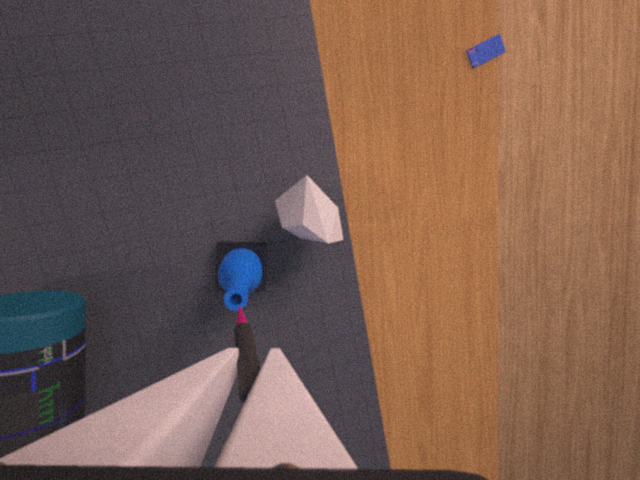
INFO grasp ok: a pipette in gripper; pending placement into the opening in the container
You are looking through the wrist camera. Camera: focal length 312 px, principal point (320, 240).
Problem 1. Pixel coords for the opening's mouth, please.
(236, 299)
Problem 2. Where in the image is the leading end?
(239, 307)
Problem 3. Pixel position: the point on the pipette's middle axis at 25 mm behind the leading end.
(242, 328)
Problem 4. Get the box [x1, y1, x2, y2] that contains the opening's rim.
[229, 293, 242, 305]
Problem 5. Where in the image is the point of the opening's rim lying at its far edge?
(235, 305)
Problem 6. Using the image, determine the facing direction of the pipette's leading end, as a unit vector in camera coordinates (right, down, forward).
[-0.29, -0.14, 0.95]
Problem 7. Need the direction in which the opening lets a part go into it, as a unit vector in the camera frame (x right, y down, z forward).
[-0.21, -0.11, 0.97]
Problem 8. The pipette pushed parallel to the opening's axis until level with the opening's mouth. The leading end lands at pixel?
(239, 304)
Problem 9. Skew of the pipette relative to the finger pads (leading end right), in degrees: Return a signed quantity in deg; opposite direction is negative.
-17
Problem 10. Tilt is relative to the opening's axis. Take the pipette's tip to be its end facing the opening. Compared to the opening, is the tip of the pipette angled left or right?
Left.
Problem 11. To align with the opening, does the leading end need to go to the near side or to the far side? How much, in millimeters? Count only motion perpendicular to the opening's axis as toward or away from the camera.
2.5 mm to the near side
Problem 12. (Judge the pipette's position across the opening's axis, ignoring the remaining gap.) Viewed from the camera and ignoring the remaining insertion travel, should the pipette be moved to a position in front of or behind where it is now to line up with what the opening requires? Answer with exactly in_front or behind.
in_front
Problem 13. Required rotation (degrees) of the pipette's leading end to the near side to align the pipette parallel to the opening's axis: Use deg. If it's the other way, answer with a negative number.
-1
